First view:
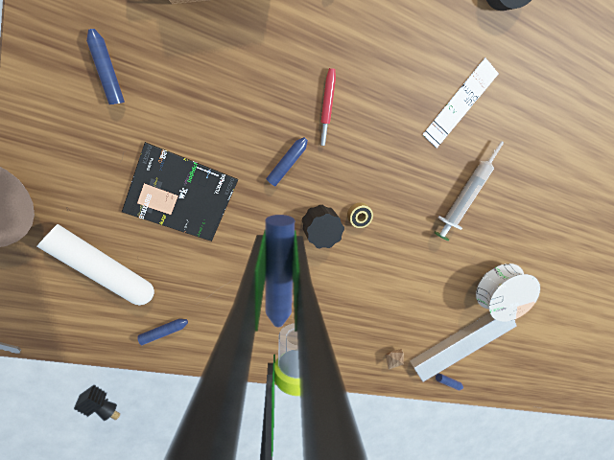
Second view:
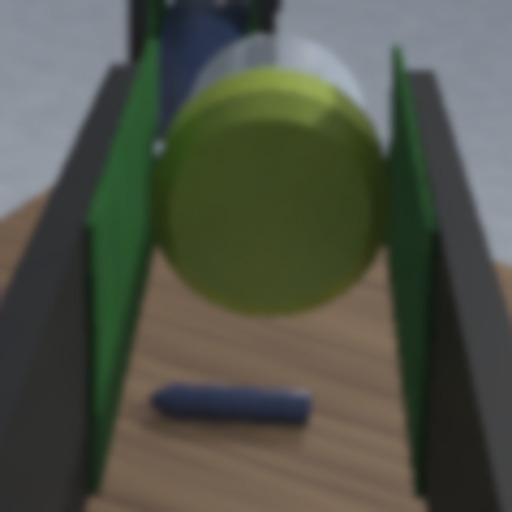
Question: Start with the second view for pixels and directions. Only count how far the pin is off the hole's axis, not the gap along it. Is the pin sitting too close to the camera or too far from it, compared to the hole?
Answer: Too far
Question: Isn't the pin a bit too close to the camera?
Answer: No
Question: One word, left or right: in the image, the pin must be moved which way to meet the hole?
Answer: right
